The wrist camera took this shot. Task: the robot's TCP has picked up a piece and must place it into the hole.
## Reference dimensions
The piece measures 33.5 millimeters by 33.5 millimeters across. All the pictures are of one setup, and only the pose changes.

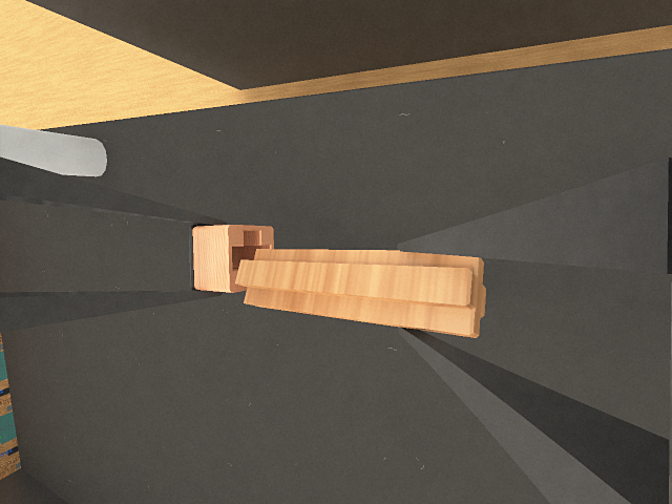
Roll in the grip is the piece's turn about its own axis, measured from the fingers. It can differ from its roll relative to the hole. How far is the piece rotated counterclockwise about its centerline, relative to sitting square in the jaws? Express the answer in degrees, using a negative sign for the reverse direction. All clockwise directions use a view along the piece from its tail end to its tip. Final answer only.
-19
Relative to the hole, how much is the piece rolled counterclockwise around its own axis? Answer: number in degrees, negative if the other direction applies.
-19
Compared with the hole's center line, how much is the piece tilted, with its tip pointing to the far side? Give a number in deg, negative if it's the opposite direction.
4
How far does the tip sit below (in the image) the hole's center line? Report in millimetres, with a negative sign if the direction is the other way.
13
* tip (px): (257, 278)
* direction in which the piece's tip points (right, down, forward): [-0.83, -0.01, 0.55]
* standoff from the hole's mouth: 8 mm

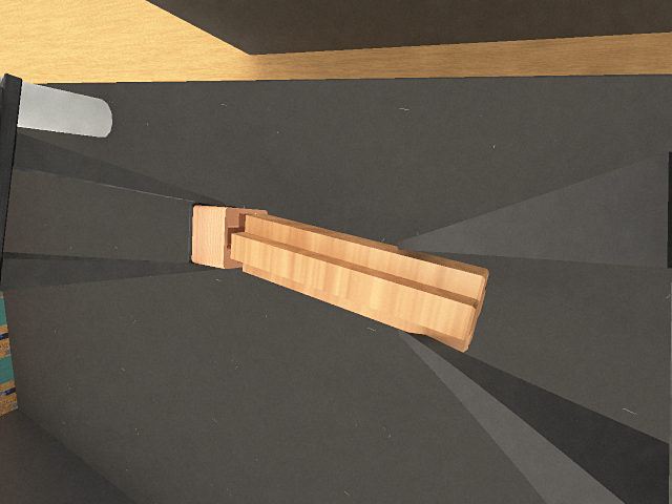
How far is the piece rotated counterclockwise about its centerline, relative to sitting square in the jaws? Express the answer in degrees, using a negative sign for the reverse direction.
7
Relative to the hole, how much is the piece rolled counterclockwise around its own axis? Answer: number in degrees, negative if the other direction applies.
6
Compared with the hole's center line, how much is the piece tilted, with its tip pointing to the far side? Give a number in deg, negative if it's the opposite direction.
-1
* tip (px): (251, 241)
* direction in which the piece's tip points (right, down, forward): [-0.85, -0.24, 0.47]
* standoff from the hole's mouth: 30 mm

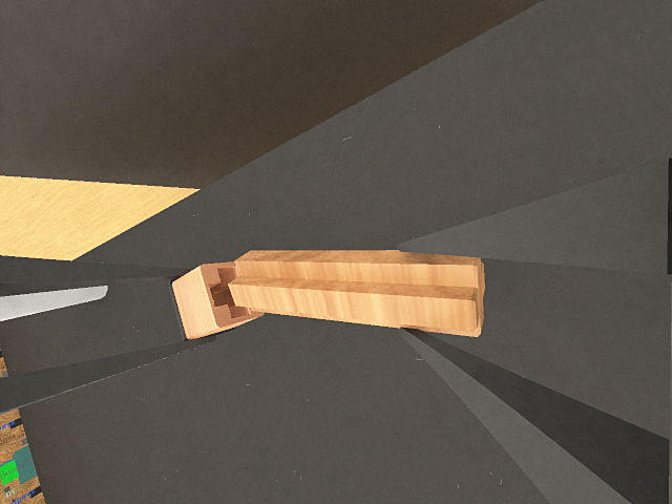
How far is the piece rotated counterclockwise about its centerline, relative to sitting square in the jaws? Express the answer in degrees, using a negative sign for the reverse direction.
22
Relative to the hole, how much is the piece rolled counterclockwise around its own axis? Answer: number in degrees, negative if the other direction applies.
22
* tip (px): (249, 280)
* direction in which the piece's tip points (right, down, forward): [-0.87, 0.00, 0.50]
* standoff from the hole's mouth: 25 mm

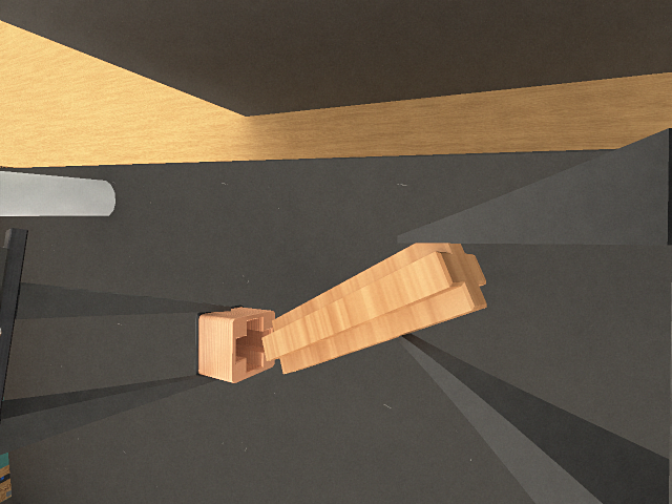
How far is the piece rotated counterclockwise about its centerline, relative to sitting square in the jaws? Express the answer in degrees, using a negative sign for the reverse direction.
-5
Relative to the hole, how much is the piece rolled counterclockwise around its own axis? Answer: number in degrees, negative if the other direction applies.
-5
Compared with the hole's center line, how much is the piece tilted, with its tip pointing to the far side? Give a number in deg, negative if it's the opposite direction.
22
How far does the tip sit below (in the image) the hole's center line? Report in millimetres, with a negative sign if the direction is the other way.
-3
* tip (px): (285, 345)
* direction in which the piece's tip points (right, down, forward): [-0.65, 0.42, 0.63]
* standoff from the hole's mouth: 26 mm
